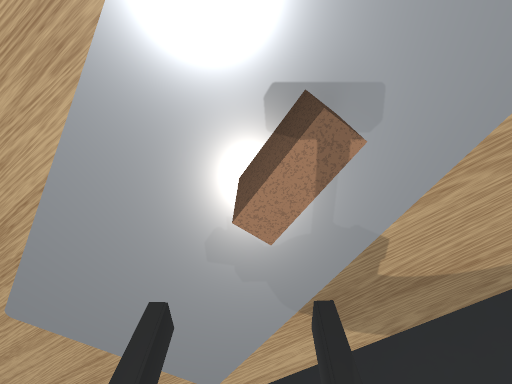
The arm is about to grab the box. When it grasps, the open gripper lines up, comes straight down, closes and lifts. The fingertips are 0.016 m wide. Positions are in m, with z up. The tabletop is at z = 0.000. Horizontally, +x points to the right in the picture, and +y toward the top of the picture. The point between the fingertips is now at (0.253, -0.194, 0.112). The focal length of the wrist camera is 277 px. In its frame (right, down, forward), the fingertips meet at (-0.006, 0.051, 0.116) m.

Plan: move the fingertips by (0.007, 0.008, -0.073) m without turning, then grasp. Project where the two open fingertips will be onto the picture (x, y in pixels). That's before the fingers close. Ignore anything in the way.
(212, 208) and (305, 207)

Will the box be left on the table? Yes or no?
No
